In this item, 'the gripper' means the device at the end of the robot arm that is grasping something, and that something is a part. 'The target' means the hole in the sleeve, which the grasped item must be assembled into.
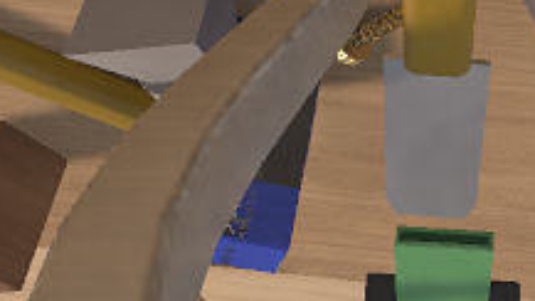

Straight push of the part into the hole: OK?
Not yet. Shift the part 4.0 mm right and 1.0 mm away from the camera. Then slide it straight in.

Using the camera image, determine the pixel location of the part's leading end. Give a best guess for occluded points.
(430, 214)

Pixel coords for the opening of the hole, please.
(444, 237)

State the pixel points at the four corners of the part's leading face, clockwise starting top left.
(397, 211), (463, 216), (463, 218), (397, 213)

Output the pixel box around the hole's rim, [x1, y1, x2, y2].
[399, 230, 489, 245]

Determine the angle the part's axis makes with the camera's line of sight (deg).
24

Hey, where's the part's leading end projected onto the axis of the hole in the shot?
(445, 211)

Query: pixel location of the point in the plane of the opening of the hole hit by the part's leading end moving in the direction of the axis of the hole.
(430, 241)
